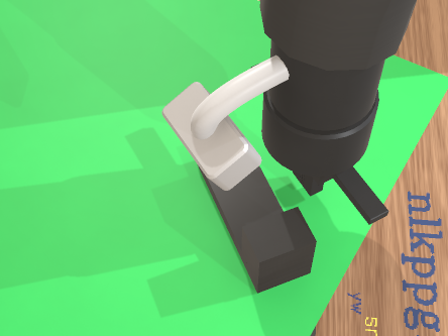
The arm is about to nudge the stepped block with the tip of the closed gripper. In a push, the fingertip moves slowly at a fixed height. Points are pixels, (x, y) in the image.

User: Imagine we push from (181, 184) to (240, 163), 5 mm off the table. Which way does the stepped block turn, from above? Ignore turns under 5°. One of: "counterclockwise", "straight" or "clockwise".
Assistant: clockwise
